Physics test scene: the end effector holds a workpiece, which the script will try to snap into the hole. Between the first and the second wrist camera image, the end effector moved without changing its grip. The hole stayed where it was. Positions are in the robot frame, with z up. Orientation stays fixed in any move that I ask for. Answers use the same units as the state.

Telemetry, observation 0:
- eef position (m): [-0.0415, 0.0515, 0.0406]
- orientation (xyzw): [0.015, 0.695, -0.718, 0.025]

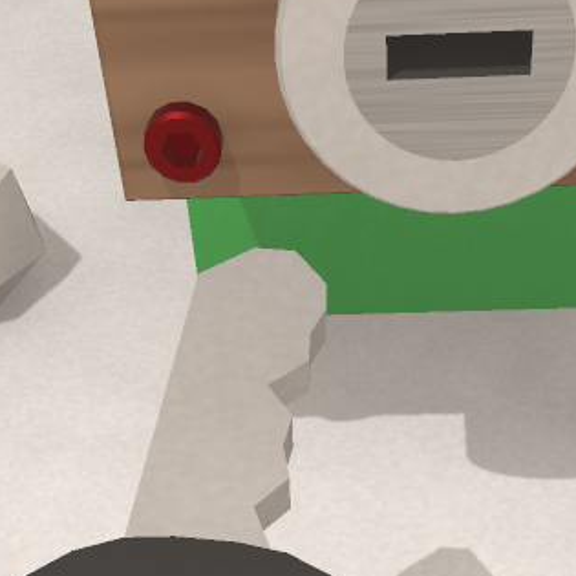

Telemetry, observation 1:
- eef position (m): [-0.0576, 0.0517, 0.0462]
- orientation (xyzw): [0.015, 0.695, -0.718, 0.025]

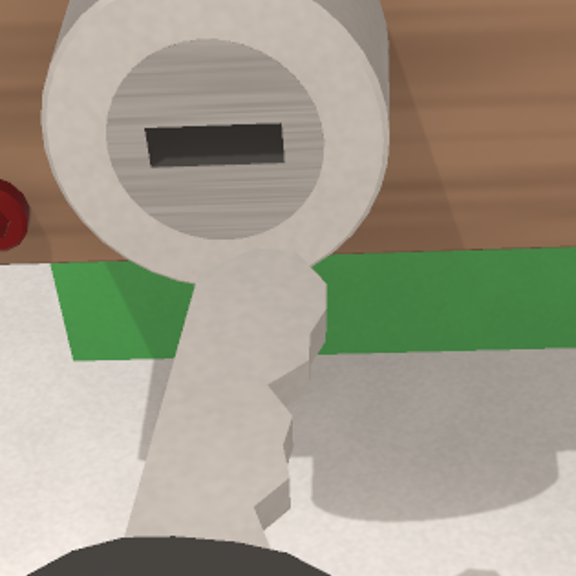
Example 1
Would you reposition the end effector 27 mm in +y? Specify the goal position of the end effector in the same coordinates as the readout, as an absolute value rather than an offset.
[-0.0576, 0.0787, 0.0462]
